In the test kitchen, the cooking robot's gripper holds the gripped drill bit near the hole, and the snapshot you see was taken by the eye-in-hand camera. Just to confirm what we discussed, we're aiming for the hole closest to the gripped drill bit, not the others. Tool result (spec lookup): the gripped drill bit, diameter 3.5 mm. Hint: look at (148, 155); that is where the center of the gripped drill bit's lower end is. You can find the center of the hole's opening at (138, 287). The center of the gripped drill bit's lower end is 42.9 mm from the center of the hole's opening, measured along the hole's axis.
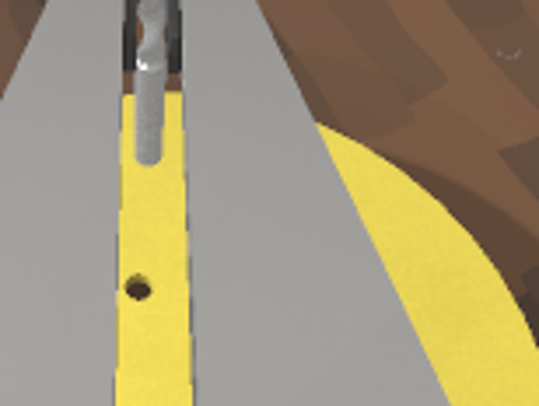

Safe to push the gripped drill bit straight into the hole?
No. Move the gripped drill bit 0.9 mm left and 2.2 mm away from the camera. Then push it straight in.
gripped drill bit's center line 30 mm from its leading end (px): (151, 20)
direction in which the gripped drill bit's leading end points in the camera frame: [0.01, 0.63, 0.77]
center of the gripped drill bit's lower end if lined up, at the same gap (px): (141, 139)
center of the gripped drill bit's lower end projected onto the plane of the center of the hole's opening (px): (144, 301)
